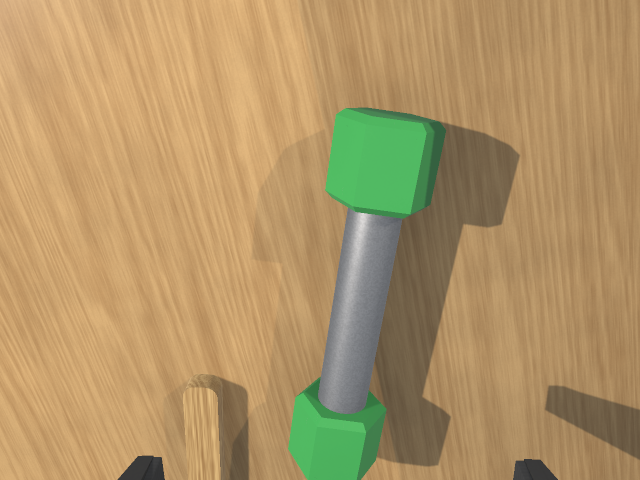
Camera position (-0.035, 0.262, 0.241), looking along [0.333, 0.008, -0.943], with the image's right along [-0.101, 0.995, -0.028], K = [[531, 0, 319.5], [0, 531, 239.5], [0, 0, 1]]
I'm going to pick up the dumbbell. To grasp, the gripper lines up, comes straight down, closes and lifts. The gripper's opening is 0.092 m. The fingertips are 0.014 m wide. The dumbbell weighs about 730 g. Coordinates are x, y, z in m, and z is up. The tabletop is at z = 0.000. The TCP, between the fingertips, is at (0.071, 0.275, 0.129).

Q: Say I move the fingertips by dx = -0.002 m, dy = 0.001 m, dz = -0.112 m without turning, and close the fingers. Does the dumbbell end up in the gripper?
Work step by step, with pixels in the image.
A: Open fingertips: (239, 292) and (438, 292)
Their height above the table: 0.017 m
Way in: clear.
The fingers overlap it by 0.015 m from their tips.
Width at the pads: 0.025 m
Once gripped, the pads press on it head-on.
Weight: about 730 g
Center of mass: (358, 307), 0.007 m horizontally from the middle of where it's gripped
The pads can hold that.
Answer: Yes
